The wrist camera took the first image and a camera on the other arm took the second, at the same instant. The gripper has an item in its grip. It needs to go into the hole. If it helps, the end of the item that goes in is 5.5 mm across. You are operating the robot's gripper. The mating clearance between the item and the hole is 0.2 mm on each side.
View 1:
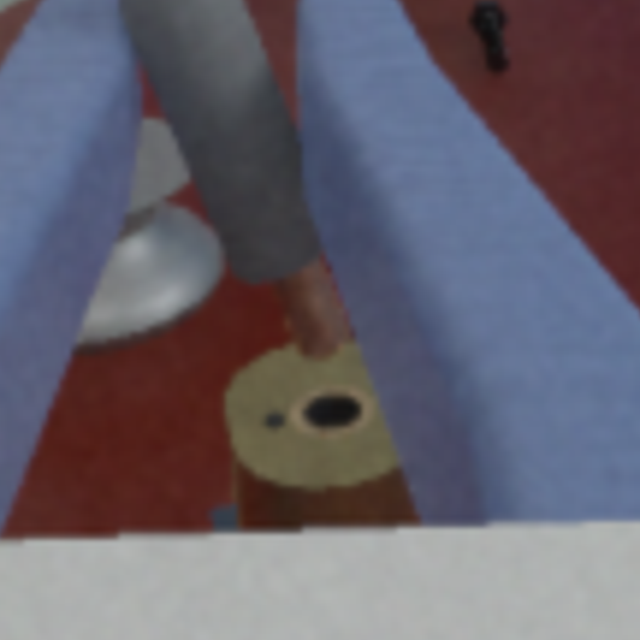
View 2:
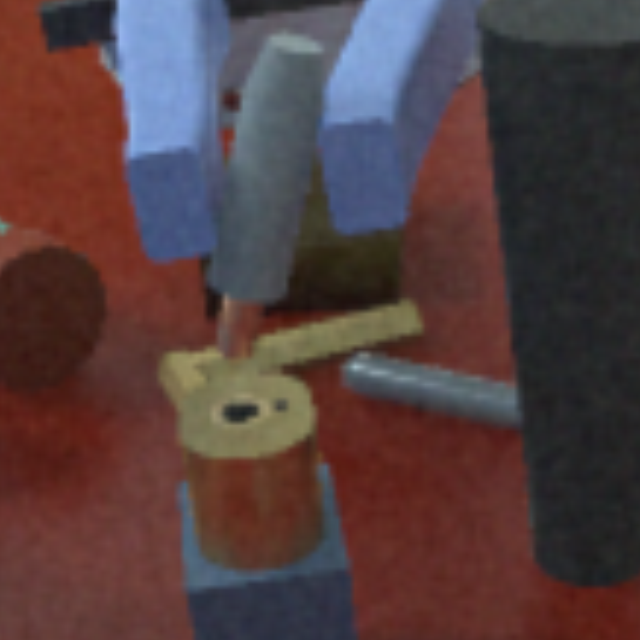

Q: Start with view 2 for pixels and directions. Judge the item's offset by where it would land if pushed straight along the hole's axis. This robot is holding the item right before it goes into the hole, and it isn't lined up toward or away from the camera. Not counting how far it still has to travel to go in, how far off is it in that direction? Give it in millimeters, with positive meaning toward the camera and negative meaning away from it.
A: -2 mm

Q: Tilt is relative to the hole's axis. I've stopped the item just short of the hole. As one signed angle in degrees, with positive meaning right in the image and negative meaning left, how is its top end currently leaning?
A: 16°

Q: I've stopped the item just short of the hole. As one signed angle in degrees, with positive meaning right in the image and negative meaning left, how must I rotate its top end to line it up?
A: -16°
